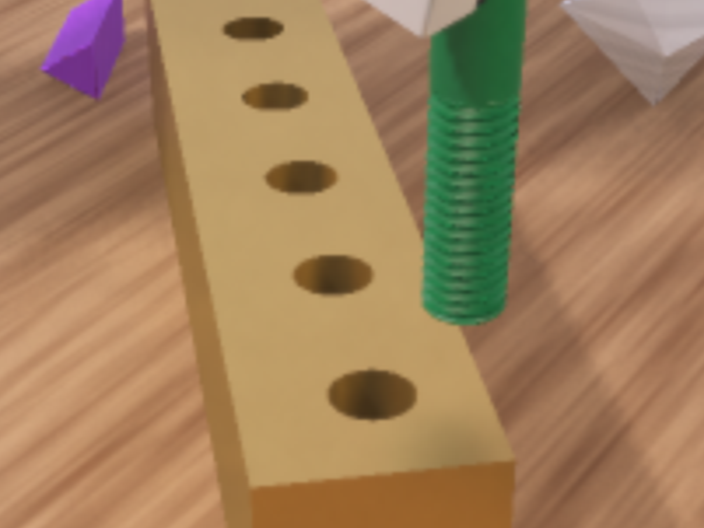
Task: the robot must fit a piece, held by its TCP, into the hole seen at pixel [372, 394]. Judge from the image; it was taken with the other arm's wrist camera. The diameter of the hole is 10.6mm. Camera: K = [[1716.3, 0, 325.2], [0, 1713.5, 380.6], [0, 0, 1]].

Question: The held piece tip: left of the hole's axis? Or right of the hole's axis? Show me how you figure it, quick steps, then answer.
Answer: Tip at (463, 304), hole at (372, 394)
Gap along the axis ≈ 10.8 mm
Pushed straight in, it lands at (460, 382)
Its miss has a component of 87.5 px right
Scale that way ≈ 8.57 px/mm
Offset = 87.5 / 8.57 = 10.2 mm
Answer: Right
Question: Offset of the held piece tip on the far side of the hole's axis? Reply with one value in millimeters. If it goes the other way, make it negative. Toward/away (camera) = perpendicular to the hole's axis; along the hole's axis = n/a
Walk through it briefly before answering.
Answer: Tip at (463, 304), hole at (372, 394)
Gap along the axis ≈ 10.8 mm
Pushed straight in, it lands at (460, 382)
Its miss has a component of 13.9 px away from the camera
Scale that way ≈ 4.78 px/mm
Offset = 13.9 / 4.78 = 2.9 mm
Answer: 2.9
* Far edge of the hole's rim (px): (373, 369)
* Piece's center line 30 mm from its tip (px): (476, 60)
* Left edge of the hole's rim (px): (327, 393)
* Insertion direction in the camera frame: [0.01, 0.83, 0.56]
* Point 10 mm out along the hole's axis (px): (372, 321)
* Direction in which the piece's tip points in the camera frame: [0.00, 0.82, 0.57]
